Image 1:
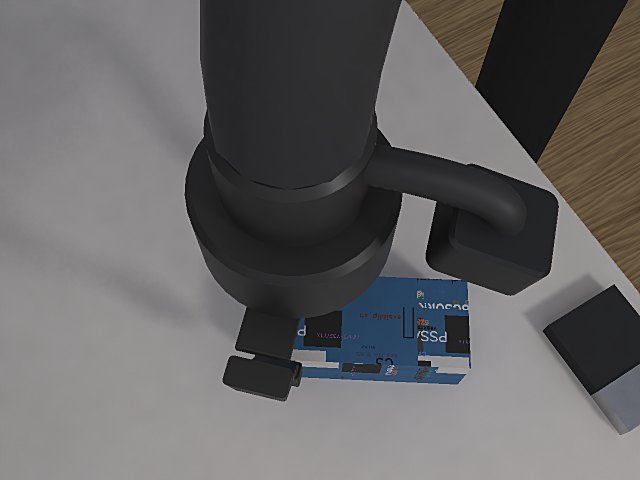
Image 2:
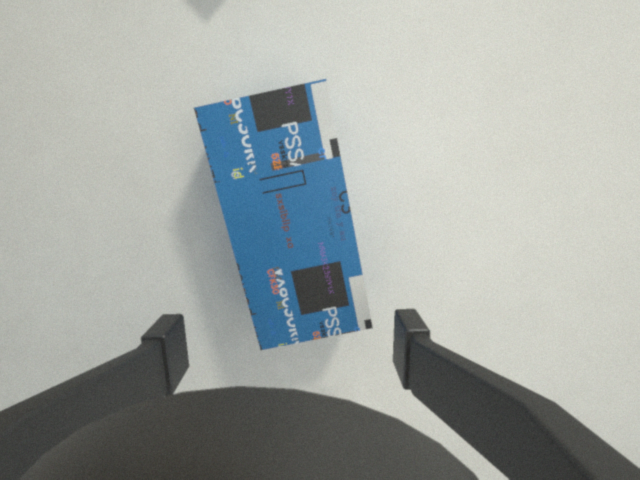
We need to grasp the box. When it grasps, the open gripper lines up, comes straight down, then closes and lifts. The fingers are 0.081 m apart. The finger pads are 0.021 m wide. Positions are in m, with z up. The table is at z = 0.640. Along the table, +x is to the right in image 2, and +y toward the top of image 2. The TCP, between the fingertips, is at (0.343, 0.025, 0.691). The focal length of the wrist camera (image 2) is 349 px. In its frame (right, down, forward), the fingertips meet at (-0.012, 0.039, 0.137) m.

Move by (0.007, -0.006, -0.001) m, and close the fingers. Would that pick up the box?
No
